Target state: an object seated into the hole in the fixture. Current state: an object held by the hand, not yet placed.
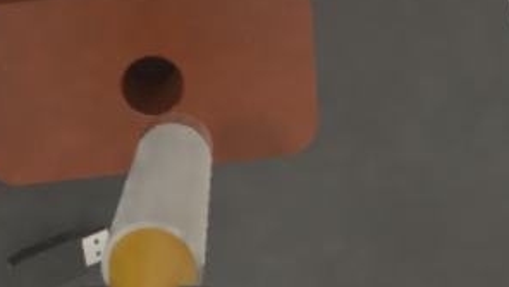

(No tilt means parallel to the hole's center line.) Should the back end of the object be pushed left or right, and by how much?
Right, 7°
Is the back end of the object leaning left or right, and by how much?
Left, 7°
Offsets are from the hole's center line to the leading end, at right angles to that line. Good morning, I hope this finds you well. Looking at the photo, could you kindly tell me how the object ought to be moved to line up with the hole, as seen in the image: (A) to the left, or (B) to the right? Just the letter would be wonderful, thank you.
A
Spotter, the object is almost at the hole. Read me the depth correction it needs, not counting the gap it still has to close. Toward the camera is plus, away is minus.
+3 mm
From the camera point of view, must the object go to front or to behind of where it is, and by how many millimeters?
To front, 3 mm
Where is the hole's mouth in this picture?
(152, 86)
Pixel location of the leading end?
(176, 144)
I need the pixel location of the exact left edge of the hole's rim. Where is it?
(121, 89)
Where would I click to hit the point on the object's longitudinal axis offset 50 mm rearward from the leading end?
(155, 248)
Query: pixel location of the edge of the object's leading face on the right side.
(208, 143)
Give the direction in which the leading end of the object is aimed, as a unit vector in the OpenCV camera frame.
[0.12, -0.28, 0.95]
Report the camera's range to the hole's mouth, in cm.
21.3 cm
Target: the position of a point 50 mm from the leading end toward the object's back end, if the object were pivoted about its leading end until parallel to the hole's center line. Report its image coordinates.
(188, 245)
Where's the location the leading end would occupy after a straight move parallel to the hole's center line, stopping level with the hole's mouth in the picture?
(170, 95)
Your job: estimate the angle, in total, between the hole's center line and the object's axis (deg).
7 deg
